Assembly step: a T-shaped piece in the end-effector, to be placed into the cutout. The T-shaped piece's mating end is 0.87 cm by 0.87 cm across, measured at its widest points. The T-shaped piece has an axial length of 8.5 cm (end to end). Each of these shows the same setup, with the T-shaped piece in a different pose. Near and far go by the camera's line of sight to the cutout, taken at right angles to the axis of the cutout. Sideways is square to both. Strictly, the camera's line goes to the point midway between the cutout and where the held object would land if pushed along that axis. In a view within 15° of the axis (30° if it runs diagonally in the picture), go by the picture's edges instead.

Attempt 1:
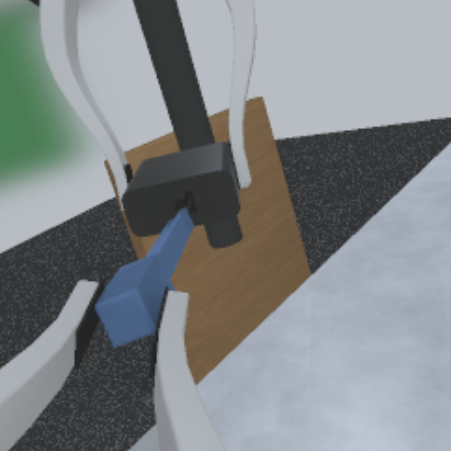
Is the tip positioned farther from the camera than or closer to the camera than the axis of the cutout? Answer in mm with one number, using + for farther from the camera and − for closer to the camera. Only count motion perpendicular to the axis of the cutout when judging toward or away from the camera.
4.4
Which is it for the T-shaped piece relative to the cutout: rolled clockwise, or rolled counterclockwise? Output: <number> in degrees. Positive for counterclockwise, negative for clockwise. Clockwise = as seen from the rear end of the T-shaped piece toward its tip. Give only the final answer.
10
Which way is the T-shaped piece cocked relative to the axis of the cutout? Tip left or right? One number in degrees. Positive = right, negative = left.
5
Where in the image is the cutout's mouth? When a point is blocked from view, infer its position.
(182, 204)
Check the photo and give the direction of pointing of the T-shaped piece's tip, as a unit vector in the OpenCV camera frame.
[0.12, -0.19, 0.97]

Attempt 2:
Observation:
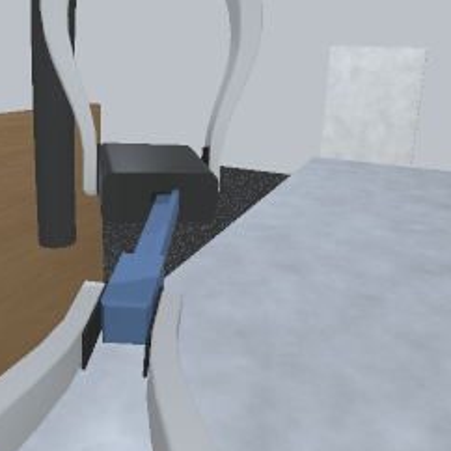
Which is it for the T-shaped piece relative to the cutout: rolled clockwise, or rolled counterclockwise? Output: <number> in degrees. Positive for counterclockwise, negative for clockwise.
4
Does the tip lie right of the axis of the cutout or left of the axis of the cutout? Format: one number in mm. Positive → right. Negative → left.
1.6
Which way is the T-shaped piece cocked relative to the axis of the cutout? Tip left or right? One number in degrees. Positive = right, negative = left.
16
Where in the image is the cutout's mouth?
(163, 198)
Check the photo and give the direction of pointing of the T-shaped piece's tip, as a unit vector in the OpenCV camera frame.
[0.06, -0.31, 0.95]

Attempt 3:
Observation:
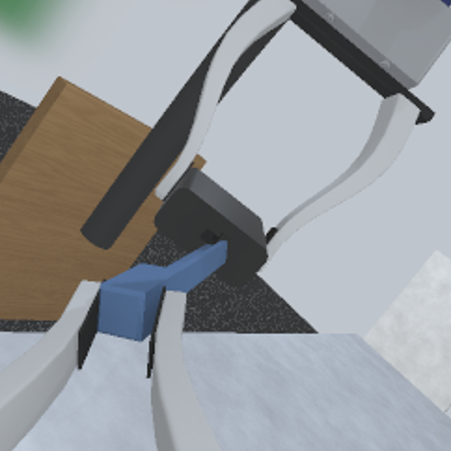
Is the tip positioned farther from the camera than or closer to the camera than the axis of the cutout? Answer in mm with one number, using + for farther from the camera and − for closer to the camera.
2.0
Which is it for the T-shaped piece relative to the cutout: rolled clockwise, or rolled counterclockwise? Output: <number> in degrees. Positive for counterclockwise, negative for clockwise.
35
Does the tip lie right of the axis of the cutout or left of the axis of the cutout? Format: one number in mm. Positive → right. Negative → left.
2.0
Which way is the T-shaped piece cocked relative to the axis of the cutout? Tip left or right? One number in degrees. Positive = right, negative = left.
15
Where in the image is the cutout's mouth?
(212, 240)
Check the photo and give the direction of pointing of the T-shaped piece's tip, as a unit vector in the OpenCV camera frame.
[0.31, -0.03, 0.95]

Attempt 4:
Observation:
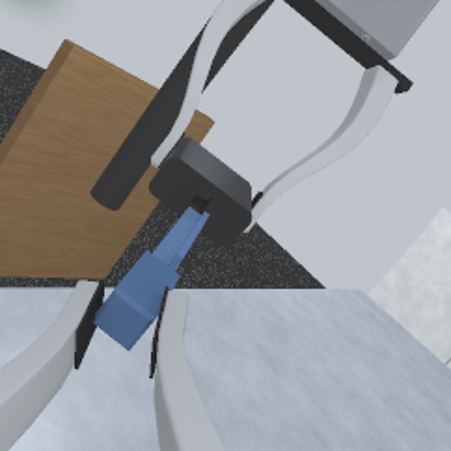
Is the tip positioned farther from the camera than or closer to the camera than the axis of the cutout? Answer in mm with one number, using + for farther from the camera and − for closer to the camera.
-4.0
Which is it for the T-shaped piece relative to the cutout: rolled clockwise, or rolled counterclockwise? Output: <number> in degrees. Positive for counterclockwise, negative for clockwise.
2
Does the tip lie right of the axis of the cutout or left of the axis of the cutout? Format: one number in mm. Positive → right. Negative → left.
-1.4
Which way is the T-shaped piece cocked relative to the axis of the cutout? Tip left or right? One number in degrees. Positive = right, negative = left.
7
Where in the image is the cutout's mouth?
(201, 204)
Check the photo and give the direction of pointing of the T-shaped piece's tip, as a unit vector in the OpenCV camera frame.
[0.20, -0.22, 0.96]

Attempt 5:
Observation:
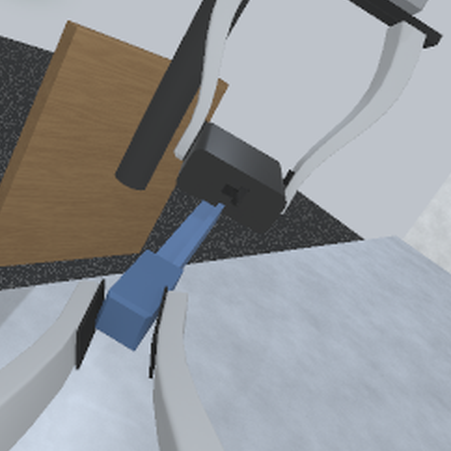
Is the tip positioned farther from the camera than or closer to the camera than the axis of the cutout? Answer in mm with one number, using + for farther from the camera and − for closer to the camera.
-1.8
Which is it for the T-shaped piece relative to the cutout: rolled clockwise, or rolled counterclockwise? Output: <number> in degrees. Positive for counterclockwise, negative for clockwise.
6
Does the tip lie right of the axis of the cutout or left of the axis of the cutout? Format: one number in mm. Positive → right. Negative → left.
-8.7
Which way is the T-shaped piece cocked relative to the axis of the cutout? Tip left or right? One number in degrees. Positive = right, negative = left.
11
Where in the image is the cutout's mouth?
(233, 193)
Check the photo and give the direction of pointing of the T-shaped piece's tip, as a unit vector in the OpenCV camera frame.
[0.27, -0.26, 0.93]

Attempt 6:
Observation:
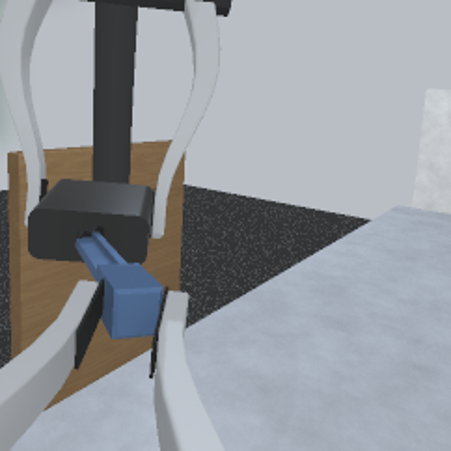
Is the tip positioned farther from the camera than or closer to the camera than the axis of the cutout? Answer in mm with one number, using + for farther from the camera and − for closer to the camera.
1.4
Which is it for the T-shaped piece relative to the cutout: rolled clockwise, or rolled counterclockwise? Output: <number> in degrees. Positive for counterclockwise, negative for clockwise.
0
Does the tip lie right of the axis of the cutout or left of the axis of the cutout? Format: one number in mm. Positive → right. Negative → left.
-0.6
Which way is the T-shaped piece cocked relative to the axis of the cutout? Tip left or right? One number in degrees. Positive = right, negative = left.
-13
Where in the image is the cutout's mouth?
(90, 237)
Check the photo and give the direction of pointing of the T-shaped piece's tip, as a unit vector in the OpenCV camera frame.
[-0.37, -0.07, 0.93]

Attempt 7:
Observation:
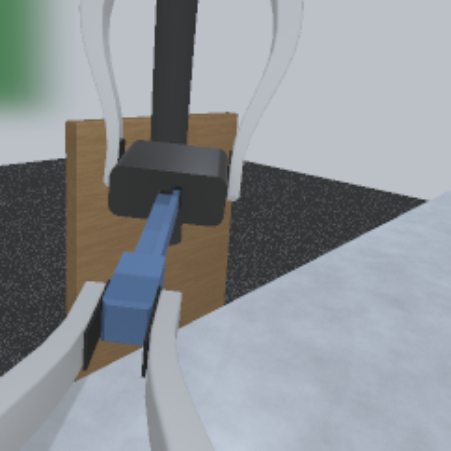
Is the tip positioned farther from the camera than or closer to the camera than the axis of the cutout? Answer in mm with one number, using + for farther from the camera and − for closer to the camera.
0.0
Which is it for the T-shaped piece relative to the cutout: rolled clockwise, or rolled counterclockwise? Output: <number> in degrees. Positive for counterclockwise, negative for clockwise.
0
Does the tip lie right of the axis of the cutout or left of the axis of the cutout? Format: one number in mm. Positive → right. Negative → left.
0.0
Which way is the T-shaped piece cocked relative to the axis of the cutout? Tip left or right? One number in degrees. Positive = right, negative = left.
0
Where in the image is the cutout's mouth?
(169, 196)
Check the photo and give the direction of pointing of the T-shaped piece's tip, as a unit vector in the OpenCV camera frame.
[0.06, -0.31, 0.95]

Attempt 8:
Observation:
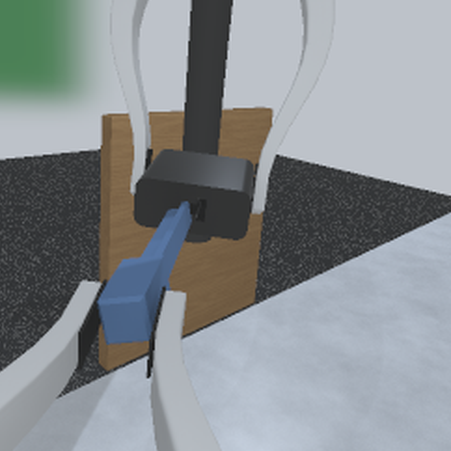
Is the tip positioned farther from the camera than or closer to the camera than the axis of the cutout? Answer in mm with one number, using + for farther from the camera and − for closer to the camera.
2.1
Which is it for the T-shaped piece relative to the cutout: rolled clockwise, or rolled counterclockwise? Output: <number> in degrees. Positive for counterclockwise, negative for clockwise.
16
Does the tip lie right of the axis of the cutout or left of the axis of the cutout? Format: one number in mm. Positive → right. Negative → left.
-4.8
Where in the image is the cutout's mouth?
(193, 209)
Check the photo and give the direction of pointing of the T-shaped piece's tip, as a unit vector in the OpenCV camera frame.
[0.11, -0.23, 0.97]
